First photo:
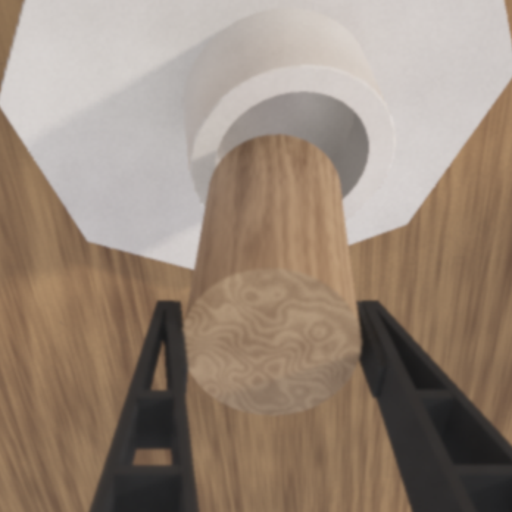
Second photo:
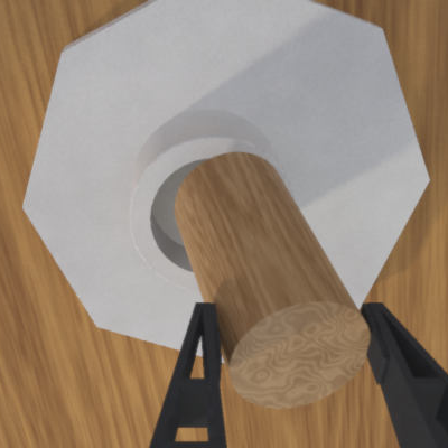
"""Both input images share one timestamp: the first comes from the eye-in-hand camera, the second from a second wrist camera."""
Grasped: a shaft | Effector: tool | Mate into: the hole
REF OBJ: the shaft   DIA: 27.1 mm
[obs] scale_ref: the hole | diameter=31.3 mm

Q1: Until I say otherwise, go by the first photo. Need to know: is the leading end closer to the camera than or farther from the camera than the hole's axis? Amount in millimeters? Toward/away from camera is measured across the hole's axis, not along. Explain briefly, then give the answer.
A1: The first photo: leading end at (273, 197), hole at (291, 160)
The second photo: leading end at (229, 203), hole at (212, 218)
Let g be the gap along the axis, d the offset away from the first photo's camera, and s the offset to the right in the first photo
s ≈ -5.3 mm
In the first photo it looks 6.0 mm out along the axis: 0.57 g + 0.82 d + 0.02 s = 6.0
In the second photo it looks -2.9 mm out along the axis: 0.38 g - 0.92 d + 0.12 s = -2.9
Solving: g = 4.5 mm, d = 4.3 mm
=> farther, 4.3 mm
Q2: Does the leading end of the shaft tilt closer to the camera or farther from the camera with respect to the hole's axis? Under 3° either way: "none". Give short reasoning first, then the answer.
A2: Leading end at (273, 197)
50 mm back along its center line: (270, 327)
If it were straight, that would be at (313, 374)
The difference has a component of 48.6 px closer to the camera
At about 4.27 px/mm, that's 48.6 / 4.27 = 11.4 mm
Its back end leans asin(11.4 / 50) = 13° that way, so its leading end points farther from the camera
=> farther
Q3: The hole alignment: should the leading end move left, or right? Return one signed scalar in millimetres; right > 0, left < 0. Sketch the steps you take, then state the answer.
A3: Leading end at (273, 197), hole at (291, 160)
Gap along the axis ≈ 4.5 mm
Pushed straight in, it lands at (270, 184)
Its miss has a component of 26.1 px left
Scale that way ≈ 4.95 px/mm
Offset = 26.1 / 4.95 = 5.3 mm
=> 5.3
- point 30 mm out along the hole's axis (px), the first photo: (316, 253)
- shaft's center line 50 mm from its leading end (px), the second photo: (291, 339)
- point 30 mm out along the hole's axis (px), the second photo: (221, 271)
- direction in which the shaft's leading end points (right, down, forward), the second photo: [-0.17, -0.66, 0.74]
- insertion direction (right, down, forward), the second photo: [0.00, -0.51, 0.86]
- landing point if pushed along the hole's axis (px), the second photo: (227, 196)
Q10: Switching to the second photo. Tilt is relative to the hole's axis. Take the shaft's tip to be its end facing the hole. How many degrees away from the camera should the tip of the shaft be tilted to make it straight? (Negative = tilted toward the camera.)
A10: 13°
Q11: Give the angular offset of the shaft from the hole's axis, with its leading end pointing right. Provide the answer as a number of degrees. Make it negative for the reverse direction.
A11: -7
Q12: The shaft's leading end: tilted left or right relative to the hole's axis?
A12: left
